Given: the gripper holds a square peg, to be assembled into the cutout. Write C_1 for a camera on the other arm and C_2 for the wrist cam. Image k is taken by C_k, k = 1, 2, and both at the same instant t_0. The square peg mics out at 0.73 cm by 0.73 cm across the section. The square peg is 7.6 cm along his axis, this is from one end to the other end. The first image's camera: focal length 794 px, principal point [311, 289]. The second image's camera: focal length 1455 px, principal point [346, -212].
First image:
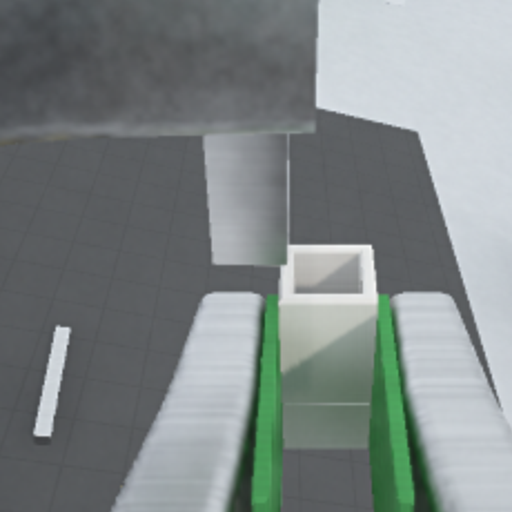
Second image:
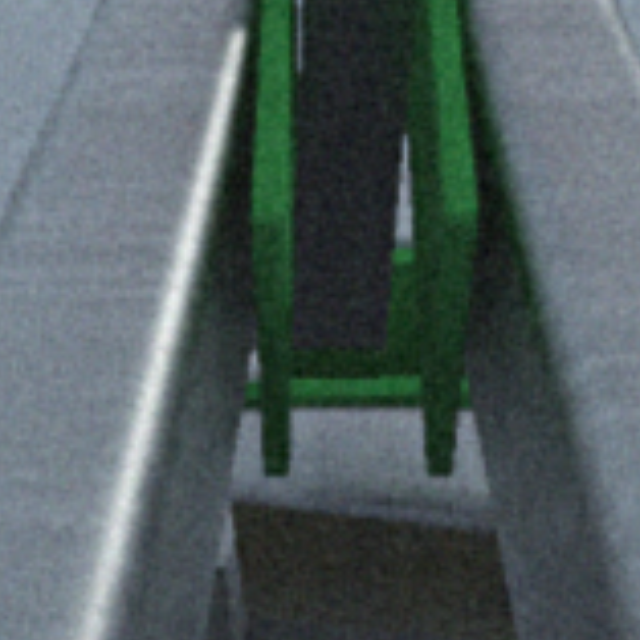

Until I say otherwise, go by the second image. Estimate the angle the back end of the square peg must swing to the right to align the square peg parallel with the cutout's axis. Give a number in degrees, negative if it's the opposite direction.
-1.7
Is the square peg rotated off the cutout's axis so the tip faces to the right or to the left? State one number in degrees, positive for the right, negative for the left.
-1.7
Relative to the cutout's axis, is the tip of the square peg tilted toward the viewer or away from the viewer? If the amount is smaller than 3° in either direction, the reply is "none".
none
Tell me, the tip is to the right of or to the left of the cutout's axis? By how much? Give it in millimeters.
10.4 mm right
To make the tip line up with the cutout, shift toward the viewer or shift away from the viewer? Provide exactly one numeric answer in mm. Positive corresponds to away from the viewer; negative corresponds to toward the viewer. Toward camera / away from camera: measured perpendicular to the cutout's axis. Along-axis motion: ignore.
8.6
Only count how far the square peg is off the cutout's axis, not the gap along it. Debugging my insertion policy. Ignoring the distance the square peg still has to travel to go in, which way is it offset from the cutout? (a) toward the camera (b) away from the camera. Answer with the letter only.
a
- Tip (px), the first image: [252, 246]
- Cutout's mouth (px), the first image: [327, 270]
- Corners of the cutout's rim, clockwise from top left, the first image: [293, 250], [360, 250], [363, 292], [292, 292]
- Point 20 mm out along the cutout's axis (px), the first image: [329, 120]
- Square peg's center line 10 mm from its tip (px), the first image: [249, 161]
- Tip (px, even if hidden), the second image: [337, 311]
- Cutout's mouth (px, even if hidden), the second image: [214, 308]
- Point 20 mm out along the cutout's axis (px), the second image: [203, 163]
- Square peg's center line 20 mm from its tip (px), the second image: [347, 143]
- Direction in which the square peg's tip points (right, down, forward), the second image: [-0.04, 0.81, 0.58]
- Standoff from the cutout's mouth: 11.5 mm
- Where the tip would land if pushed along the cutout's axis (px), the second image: [337, 391]
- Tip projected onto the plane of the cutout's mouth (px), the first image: [257, 330]
